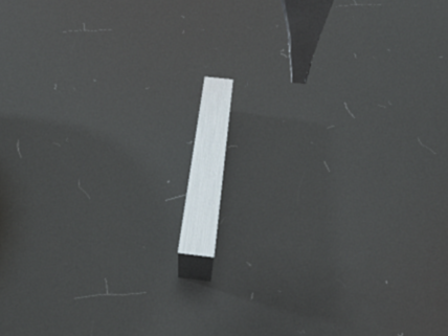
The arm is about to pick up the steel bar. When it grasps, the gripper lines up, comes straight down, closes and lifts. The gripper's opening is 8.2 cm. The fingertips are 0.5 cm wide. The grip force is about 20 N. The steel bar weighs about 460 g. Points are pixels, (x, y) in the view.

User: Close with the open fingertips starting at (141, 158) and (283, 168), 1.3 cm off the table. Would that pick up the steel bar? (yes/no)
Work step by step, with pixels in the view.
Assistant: Way in: clear.
The fingers overlap it by 1.4 cm from their tips.
Width at the pads: 1.7 cm
Once gripped, the pads press on it head-on.
Weight: about 460 g
Center of mass: (207, 170), 0.6 cm horizontally from the middle of where it's gripped
The pads can hold that.
Answer: yes
